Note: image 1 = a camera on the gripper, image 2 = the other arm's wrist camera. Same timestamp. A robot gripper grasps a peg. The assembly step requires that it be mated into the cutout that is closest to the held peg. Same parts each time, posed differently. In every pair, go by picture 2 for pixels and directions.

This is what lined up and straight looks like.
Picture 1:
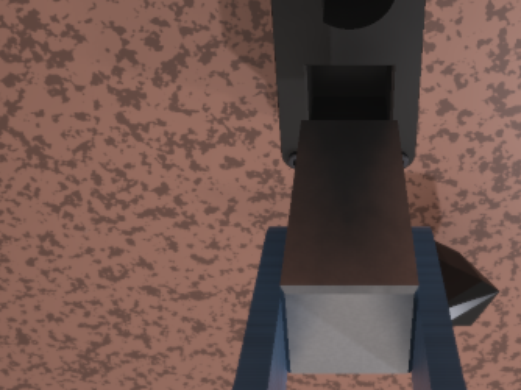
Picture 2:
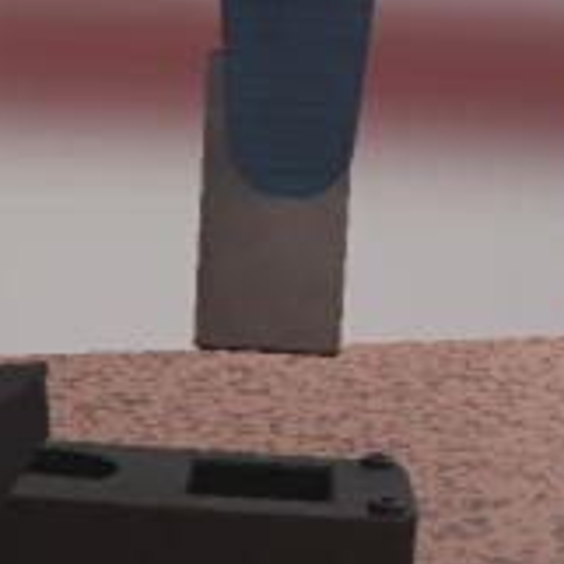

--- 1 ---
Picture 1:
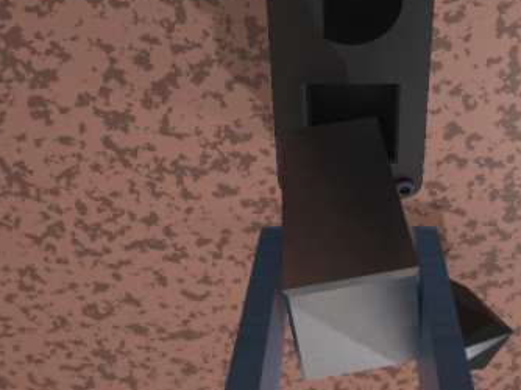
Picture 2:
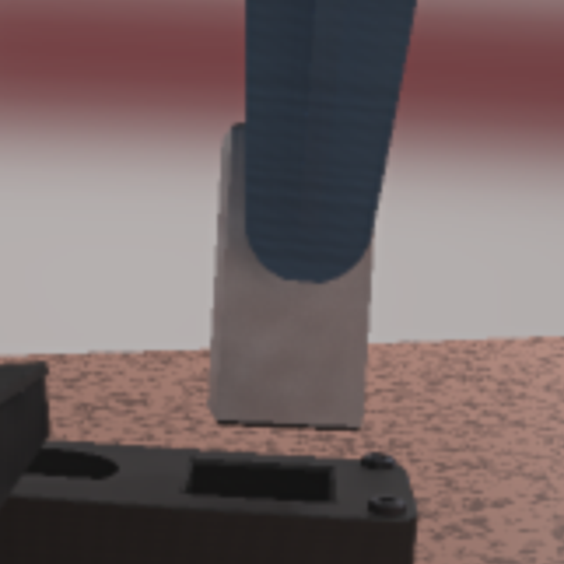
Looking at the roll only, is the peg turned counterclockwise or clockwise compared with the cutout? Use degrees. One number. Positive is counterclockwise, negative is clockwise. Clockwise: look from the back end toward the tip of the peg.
+6
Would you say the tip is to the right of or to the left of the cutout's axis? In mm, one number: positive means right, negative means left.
+3
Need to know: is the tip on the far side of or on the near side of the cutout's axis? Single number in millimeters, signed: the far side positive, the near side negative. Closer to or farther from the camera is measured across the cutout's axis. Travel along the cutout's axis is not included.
-5
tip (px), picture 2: (281, 422)
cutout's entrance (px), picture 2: (259, 479)
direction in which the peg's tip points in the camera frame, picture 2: [-0.06, 1.00, -0.01]

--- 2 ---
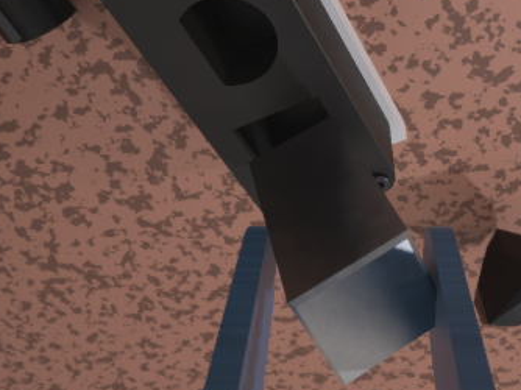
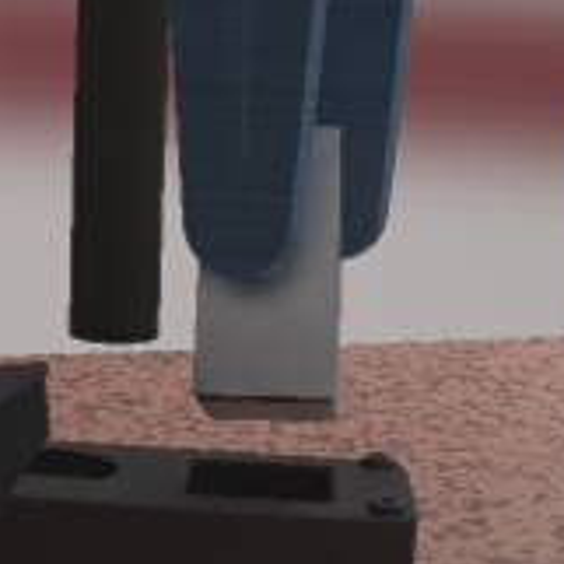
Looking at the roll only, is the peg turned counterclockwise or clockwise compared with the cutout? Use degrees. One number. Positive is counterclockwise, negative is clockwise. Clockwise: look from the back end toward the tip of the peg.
-4
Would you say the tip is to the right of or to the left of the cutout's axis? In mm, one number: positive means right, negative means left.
+1
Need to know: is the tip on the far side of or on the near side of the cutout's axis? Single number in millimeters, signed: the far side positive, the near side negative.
+5
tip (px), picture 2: (267, 412)
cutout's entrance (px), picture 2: (259, 479)
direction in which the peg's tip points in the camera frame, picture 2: [-0.05, 0.97, -0.24]

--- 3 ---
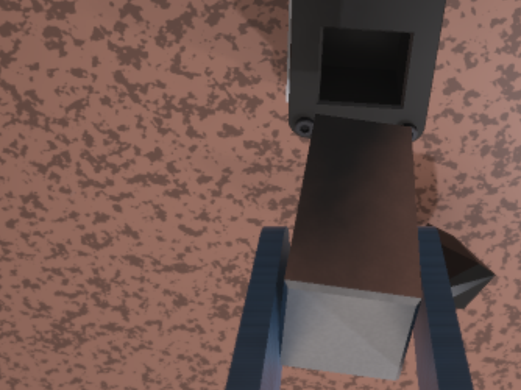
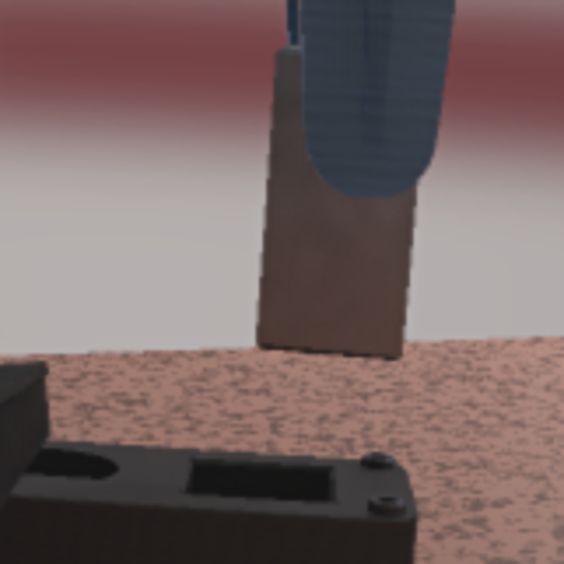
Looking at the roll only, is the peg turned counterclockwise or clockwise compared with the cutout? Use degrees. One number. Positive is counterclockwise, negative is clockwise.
-3
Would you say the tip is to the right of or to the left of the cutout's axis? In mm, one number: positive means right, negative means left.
+11
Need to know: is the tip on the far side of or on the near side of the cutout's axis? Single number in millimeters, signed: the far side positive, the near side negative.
-1
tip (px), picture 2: (330, 340)
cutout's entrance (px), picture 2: (259, 479)
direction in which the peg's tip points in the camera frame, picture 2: [-0.06, 0.98, 0.17]
